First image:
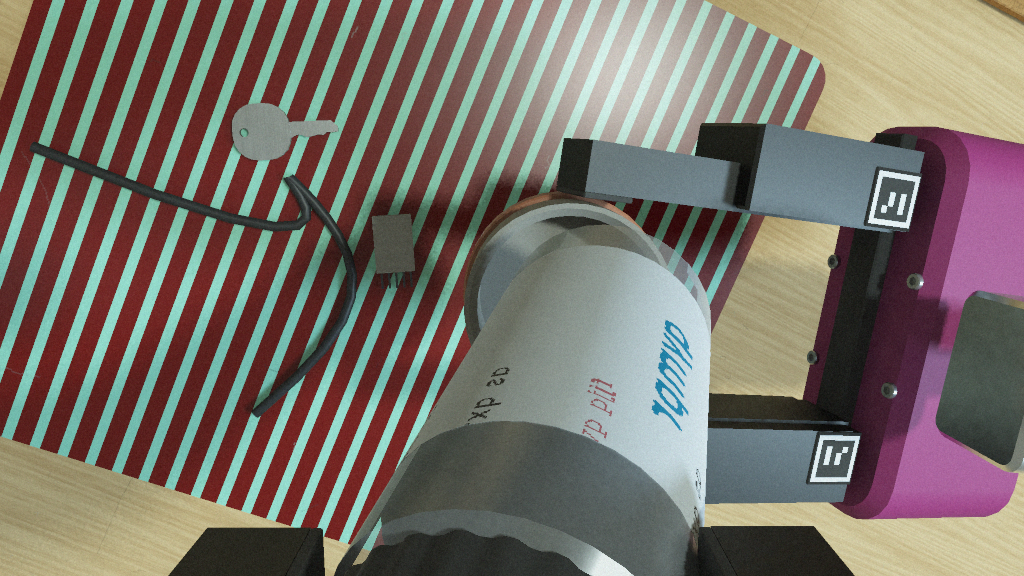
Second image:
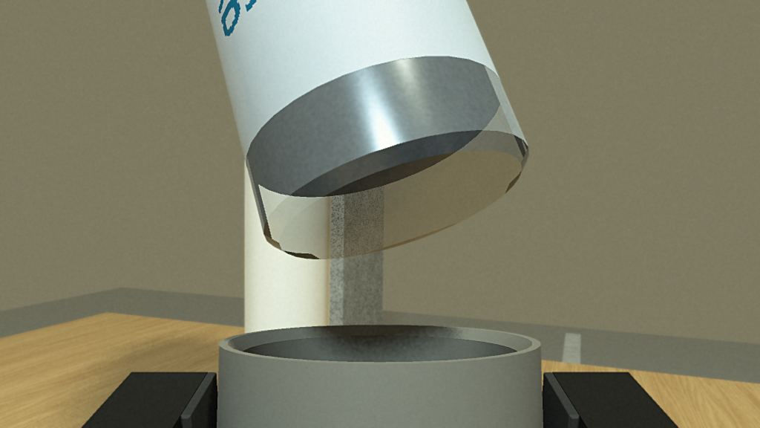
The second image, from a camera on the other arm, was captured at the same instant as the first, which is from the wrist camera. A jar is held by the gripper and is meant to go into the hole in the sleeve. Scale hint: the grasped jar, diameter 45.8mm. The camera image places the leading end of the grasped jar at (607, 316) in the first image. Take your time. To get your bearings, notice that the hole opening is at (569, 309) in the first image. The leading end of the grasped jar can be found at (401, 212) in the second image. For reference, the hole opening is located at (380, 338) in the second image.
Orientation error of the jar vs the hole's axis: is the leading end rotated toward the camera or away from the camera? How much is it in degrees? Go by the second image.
Toward, 12°
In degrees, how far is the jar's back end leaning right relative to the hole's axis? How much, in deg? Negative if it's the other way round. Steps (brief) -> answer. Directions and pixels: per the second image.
Leading end at (401, 212)
30 mm back along its center line: (352, 65)
If it were straight, that would be at (401, 40)
The difference has a component of 49.5 px left
At about 5.6 px/mm, that's 49.5 / 5.6 = 8.8 mm
Its back end leans asin(8.8 / 30) = 17° that way, so its leading end points right
=> -17
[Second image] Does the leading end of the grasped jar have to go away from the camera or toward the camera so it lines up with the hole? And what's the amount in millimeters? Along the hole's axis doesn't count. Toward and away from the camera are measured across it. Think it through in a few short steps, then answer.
The second image: leading end at (401, 212), hole at (380, 338)
The first image: leading end at (607, 316), hole at (569, 309)
Let g be the gap along the axis, d the offset away from the second image's camera, and s the offset to the right in the second image
s ≈ 3.8 mm
In the second image it looks 20.6 mm out along the axis: 0.99 g + 0.11 d = 20.6
In the first image it looks 7.5 mm across the axis (right is positive): -0.86 d + 0.51 s = 7.5
Solving: g = 21.5 mm, d = -6.5 mm
=> Away, 6.5 mm
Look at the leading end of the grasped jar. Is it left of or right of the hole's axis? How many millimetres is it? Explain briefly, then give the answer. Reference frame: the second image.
Leading end at (401, 212), hole at (380, 338)
Gap along the axis ≈ 21.4 mm
Pushed straight in, it lands at (402, 343)
Its miss has a component of 22.5 px right
Scale that way ≈ 5.9 px/mm
Offset = 22.5 / 5.9 = 3.8 mm
=> Right, 3.8 mm
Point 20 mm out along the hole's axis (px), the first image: (576, 326)
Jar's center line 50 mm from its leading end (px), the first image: (567, 447)
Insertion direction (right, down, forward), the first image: [0.00, -0.17, 0.99]
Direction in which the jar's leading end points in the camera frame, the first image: [0.25, -0.41, 0.88]
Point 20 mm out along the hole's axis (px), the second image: (380, 224)
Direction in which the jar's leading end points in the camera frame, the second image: [0.29, 0.91, -0.31]
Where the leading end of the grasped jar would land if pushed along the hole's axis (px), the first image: (596, 298)
